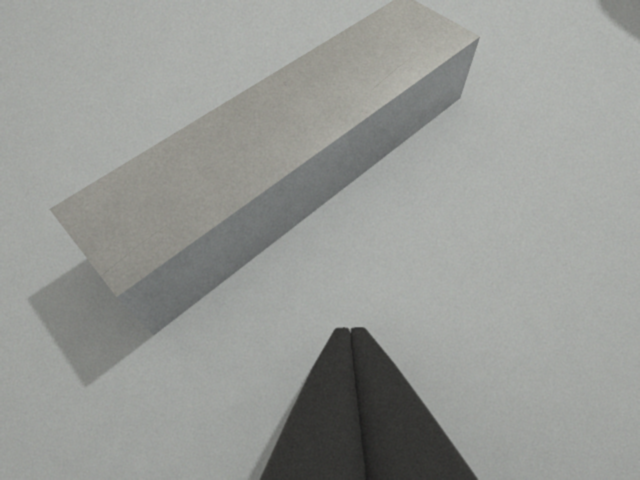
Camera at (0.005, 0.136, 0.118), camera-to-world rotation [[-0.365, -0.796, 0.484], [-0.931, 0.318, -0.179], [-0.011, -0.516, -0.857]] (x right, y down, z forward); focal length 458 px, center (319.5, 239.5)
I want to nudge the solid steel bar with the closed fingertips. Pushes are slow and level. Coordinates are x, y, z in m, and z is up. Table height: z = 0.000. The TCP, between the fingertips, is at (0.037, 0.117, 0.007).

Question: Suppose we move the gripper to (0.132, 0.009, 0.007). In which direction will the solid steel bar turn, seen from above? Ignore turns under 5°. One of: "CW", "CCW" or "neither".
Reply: neither

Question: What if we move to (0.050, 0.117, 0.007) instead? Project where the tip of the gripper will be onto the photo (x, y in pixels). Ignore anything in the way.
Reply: (330, 296)

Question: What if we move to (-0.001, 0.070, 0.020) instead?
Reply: (637, 410)

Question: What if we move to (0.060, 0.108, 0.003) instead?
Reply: (347, 262)
